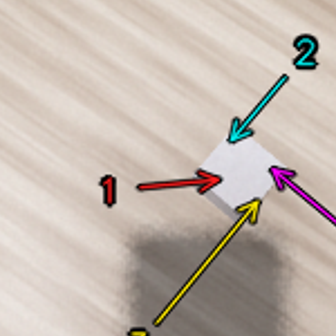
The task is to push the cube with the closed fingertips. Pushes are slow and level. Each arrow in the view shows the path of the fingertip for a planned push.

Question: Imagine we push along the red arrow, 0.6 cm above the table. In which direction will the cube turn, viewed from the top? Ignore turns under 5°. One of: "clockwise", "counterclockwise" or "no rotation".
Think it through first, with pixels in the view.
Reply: The push goes from [139, 187] to [217, 179].
In the view, it goes mostly right.
The center of mass is at [237, 176].
The push's line passes through the center of mass.
Pushing right, through the center of mass, slides it with almost no turn.
Answer: no rotation
